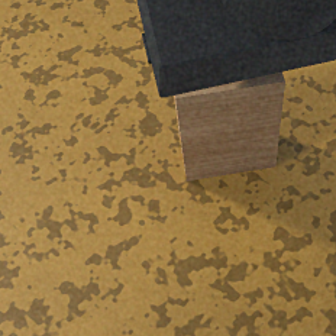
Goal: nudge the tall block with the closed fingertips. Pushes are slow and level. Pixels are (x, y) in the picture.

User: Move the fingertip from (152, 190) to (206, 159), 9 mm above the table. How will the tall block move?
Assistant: It slides along with almost no turn.
